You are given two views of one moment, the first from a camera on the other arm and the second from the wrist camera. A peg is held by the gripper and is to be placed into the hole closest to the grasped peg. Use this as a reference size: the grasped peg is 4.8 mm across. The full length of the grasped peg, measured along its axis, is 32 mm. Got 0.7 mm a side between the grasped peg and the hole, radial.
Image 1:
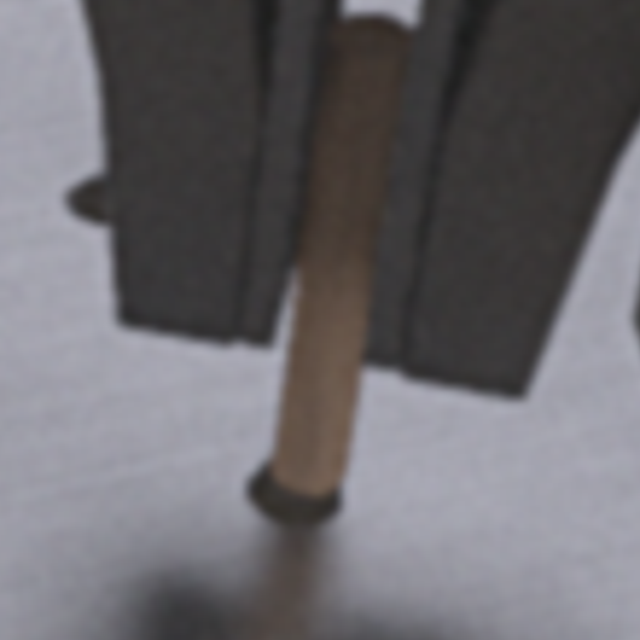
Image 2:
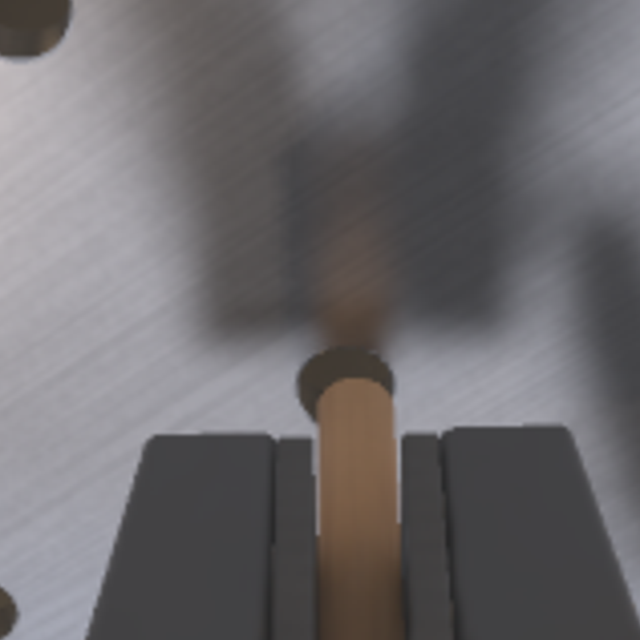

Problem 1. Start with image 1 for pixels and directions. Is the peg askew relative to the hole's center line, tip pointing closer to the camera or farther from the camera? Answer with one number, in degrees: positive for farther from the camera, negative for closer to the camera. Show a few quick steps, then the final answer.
Tip at [309, 466]
30 mm back along its center line: [368, 68]
If it were straight, that would be at [367, 68]
The difference has a component of 0.0 px closer to the camera
At about 10.35 px/mm, that's 0.0 / 10.35 = 0.0 mm
Its tail end leans asin(0.0 / 30) = 0° that way
So: 0
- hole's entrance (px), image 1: [295, 490]
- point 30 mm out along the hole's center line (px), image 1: [350, 101]
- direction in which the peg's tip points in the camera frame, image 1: [0.02, 0.77, 0.64]
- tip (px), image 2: [355, 410]
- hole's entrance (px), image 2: [345, 389]
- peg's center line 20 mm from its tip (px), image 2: [360, 615]
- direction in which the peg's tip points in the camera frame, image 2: [0.03, -0.65, 0.76]
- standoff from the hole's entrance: 2.3 mm
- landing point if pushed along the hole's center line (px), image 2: [355, 389]
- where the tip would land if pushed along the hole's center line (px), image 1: [305, 492]
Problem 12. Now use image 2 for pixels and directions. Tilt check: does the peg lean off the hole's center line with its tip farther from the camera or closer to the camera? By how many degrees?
0 deg
